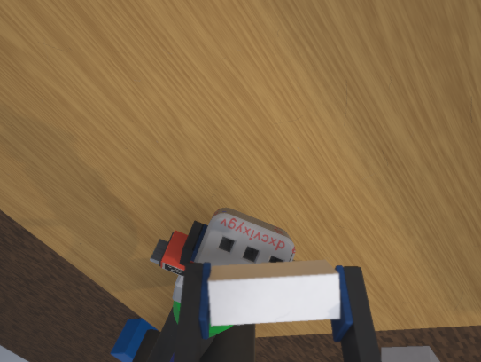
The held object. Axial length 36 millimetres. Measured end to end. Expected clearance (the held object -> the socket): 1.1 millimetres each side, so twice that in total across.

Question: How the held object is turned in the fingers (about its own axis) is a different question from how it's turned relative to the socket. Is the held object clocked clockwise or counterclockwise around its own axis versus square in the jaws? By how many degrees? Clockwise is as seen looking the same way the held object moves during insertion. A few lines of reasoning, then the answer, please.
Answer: Across its leading end, its midline runs from x=229, y=268 to x=302, y=264
Square in the fingers, that would run from x=229, y=265 to x=302, y=267
So it's rolled about 5° counterclockwise
=> counterclockwise, 5°
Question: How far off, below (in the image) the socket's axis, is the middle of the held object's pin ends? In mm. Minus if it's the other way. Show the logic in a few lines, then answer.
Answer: Leading end at x=265, y=266, socket at x=250, y=254
Gap along the axis ≈ 29.6 mm
Pushed straight in, it lands at x=261, y=247
Its miss has a component of 6.6 px up in the image
Scale that way ≈ 2.15 px/mm
Offset = 6.6 / 2.15 = 3.1 mm
=> -3.1
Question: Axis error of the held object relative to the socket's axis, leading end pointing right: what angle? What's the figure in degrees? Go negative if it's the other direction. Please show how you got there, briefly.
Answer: Leading end at x=265, y=266
30 mm back along its center line: x=272, y=292
If it were straight, that would be at x=272, y=296
The difference has a component of 0.3 px right
At about 3.34 px/mm, that's 0.3 / 3.34 = 0.1 mm
Its back end leans asin(0.1 / 30) = 0° that way
=> 0
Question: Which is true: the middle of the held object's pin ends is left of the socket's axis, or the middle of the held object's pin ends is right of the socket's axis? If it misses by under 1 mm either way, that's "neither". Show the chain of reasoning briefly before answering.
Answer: Leading end at x=265, y=266, socket at x=250, y=254
Gap along the axis ≈ 29.6 mm
Pushed straight in, it lands at x=261, y=247
Its miss has a component of 10.9 px right
Scale that way ≈ 2.19 px/mm
Offset = 10.9 / 2.19 = 5.0 mm
=> right
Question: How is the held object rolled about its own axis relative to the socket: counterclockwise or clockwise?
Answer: counterclockwise
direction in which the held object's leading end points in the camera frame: [0.00, -0.06, 1.00]
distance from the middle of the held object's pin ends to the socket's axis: 5.9 mm
